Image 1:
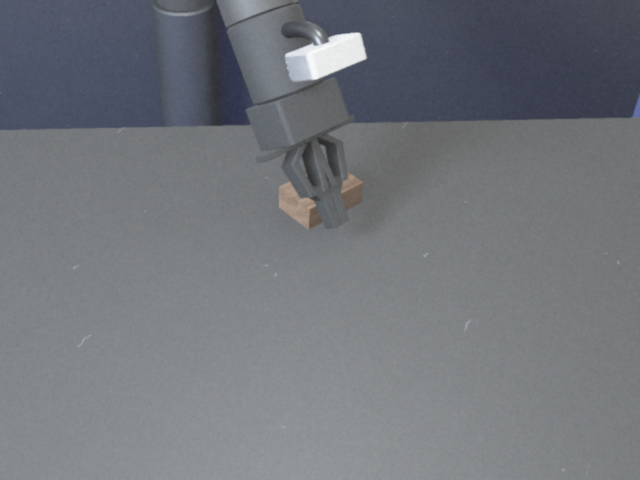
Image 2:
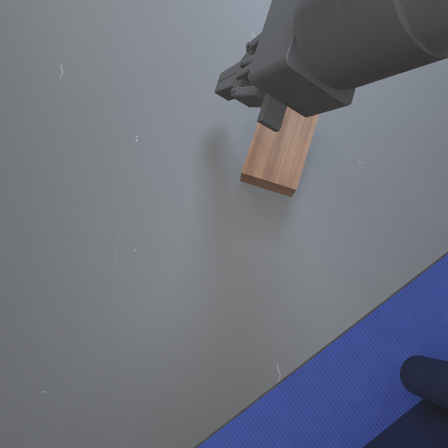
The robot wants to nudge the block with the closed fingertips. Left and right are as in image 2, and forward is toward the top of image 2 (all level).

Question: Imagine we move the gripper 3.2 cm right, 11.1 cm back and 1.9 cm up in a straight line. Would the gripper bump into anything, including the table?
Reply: No
